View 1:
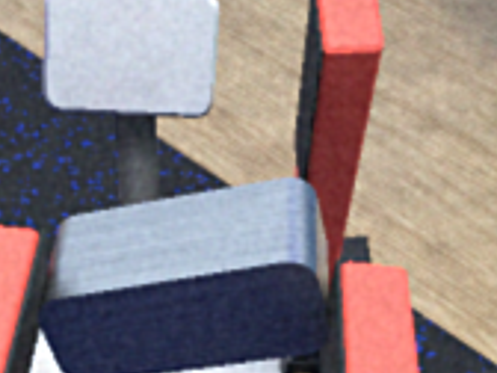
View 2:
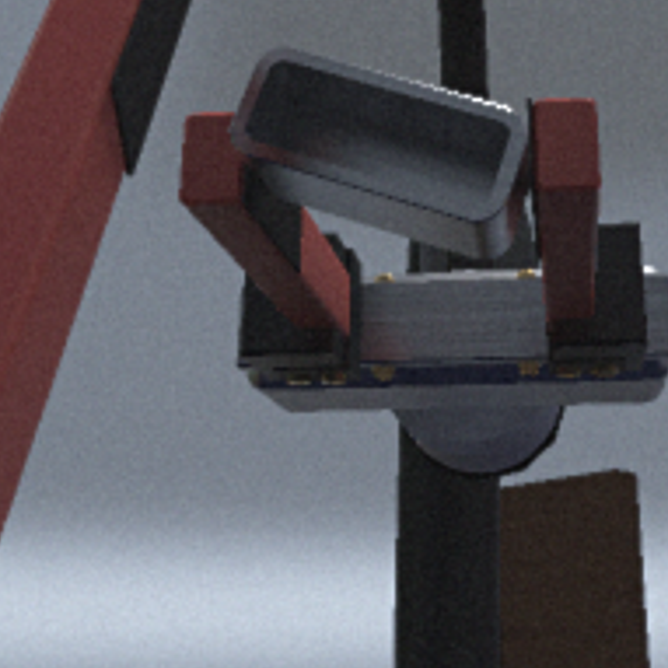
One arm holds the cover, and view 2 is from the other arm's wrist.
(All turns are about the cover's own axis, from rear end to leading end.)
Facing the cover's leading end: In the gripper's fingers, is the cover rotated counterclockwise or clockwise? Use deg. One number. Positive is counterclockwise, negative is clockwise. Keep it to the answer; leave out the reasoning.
-19.1
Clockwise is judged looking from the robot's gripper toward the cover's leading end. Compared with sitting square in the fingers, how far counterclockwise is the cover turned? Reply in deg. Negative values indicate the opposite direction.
19.1
